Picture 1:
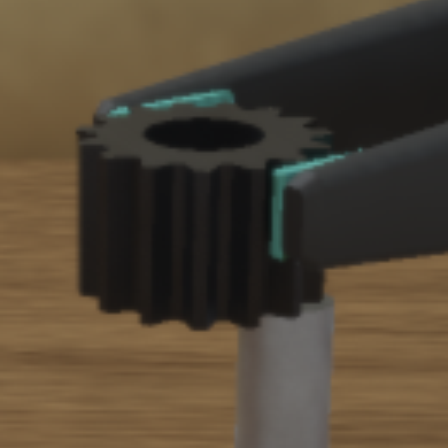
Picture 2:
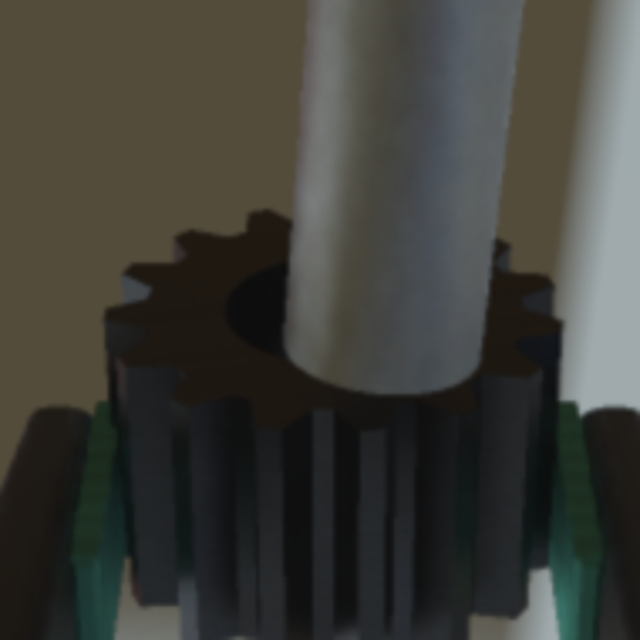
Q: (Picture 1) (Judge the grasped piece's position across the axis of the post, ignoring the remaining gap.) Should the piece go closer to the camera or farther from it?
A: Farther
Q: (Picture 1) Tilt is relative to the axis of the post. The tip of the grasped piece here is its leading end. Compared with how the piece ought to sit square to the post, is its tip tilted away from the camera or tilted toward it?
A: Away from the camera
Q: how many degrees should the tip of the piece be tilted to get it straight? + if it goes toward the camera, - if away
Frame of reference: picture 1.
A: +5.6°
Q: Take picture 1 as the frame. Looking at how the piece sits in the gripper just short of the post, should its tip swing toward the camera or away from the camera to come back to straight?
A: Its tip should swing 5.6° toward the camera.
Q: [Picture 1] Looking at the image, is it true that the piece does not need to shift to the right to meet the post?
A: No
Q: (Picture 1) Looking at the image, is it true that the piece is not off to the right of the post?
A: Yes
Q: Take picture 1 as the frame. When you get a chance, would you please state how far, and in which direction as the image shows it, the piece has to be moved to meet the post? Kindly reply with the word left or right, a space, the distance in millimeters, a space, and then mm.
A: right 10 mm
